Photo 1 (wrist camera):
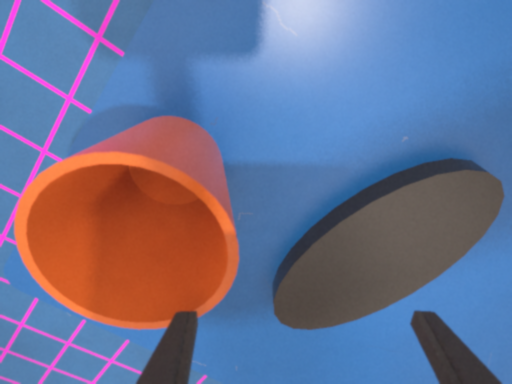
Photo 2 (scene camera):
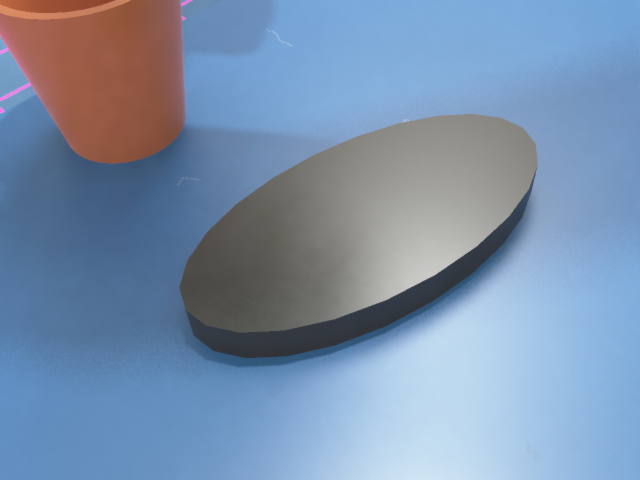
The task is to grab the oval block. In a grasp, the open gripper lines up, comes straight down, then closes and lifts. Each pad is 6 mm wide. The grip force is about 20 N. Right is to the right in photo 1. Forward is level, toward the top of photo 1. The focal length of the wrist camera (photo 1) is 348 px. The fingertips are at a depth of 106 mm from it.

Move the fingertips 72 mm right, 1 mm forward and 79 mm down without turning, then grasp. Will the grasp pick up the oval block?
No

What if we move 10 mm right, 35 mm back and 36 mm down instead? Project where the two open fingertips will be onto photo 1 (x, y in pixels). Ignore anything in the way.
(237, 308) and (383, 308)

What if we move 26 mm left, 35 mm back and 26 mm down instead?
(148, 327) and (305, 327)

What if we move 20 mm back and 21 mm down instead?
(209, 310) and (378, 310)

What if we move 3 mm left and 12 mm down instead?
(192, 287) and (386, 287)

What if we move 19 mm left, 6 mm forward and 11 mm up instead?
(117, 333) and (359, 332)
